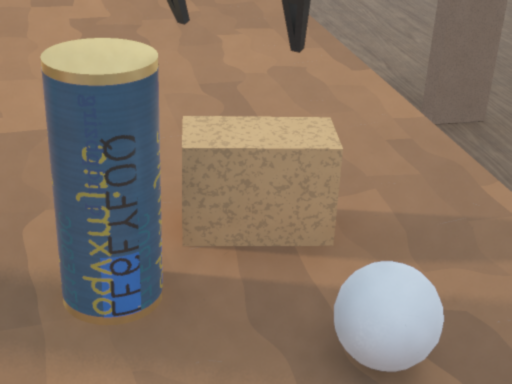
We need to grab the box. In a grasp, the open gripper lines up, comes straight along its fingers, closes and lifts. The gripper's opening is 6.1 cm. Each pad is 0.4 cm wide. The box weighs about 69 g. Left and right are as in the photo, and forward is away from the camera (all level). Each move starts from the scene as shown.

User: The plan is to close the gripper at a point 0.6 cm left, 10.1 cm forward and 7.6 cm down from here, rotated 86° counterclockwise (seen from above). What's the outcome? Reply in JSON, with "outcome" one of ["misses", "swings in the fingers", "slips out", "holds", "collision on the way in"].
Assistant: {"outcome": "misses"}

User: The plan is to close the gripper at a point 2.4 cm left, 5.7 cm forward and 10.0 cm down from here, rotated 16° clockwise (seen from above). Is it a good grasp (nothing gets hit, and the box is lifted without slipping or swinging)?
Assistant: No.

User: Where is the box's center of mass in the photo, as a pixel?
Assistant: (257, 180)

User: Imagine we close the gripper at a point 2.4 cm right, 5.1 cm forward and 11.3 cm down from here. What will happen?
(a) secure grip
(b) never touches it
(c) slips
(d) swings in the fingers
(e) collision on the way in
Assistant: e

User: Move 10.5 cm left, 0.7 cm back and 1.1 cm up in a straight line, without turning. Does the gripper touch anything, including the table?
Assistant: No.

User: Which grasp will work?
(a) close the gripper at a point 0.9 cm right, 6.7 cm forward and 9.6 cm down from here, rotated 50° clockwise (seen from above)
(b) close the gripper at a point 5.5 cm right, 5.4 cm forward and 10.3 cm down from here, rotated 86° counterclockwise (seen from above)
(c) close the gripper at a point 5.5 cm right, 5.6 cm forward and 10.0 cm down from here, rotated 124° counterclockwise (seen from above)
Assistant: (a)

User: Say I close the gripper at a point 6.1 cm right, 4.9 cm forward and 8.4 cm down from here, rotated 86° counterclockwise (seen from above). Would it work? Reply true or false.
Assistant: false

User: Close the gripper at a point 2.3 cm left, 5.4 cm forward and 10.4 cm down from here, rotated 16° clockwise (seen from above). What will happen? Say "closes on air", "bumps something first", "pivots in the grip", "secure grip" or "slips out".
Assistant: slips out

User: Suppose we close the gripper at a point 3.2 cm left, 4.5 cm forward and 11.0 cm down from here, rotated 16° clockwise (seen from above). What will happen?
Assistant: A finger hits the can on the way in.
